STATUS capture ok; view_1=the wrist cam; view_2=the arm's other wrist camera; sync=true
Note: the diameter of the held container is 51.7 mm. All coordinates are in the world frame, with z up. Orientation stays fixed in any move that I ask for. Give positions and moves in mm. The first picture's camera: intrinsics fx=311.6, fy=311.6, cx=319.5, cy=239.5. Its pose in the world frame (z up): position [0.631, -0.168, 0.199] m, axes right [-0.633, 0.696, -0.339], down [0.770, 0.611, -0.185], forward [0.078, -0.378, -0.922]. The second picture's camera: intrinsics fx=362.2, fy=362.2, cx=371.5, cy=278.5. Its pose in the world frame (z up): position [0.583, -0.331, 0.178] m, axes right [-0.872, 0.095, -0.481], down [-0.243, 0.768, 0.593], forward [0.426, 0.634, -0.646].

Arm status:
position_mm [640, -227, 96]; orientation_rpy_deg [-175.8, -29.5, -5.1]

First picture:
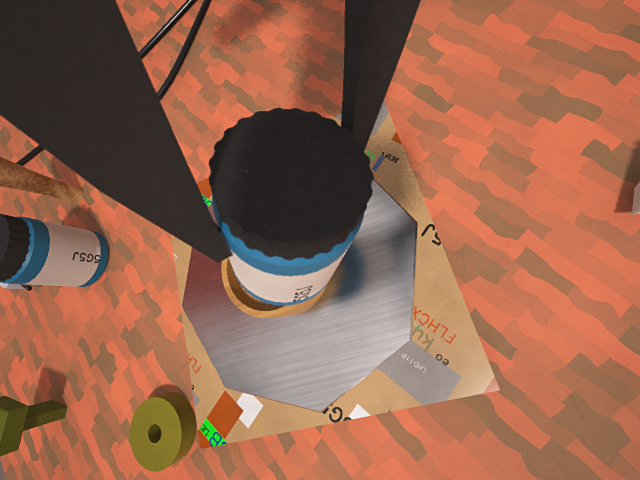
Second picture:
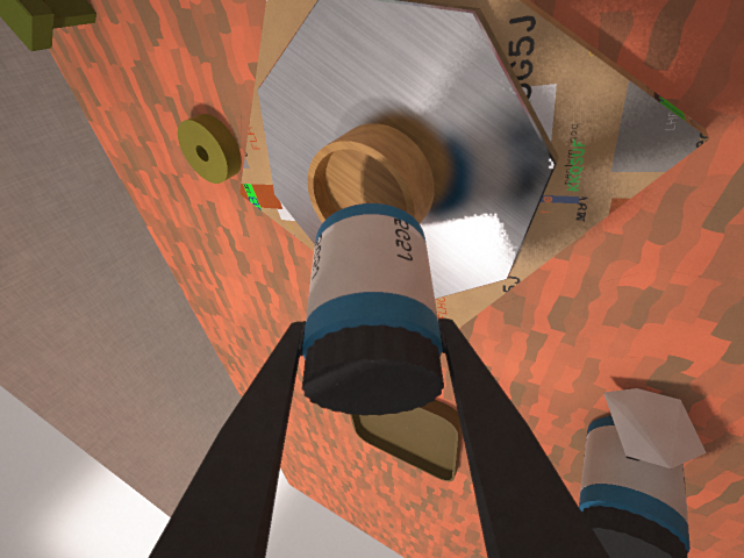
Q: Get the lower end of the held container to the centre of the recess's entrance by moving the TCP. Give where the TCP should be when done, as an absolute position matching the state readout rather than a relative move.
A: [653, -239, 83]
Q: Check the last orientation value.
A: [-175.8, -29.5, -5.1]
